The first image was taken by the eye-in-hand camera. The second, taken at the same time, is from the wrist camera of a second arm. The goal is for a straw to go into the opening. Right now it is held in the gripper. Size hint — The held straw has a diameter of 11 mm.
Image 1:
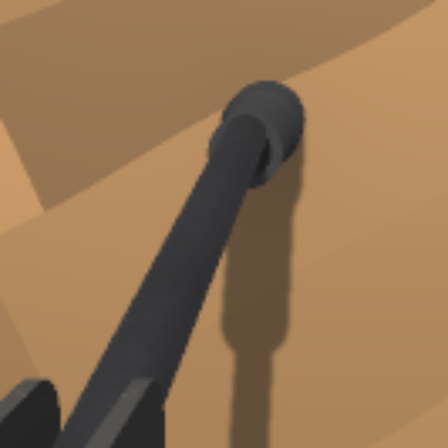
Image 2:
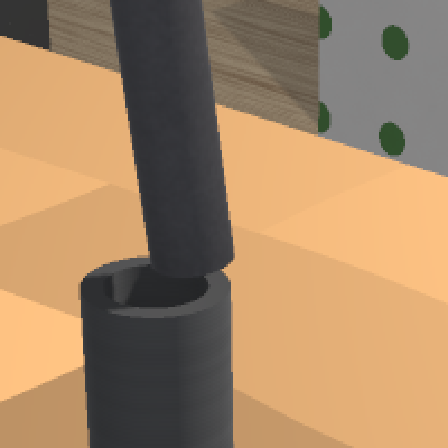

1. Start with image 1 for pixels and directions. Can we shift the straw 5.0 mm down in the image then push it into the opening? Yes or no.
No. Tilt the straw's tail end 6.2 degrees up in the image, pivoting on its tip. Then make that move, and slide it straight in.
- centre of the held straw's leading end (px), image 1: (245, 135)
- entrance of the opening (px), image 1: (245, 152)
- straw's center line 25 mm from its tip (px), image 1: (231, 165)
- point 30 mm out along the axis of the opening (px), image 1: (229, 176)
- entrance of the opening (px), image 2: (155, 285)
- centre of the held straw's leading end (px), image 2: (192, 258)
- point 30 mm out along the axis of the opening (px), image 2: (146, 59)
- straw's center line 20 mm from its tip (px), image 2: (171, 112)
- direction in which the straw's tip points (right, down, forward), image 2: [0.08, 0.83, 0.56]
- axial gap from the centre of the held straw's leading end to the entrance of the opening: 3.3 mm
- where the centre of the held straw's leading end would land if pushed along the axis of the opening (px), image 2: (193, 282)
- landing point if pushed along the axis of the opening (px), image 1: (247, 133)
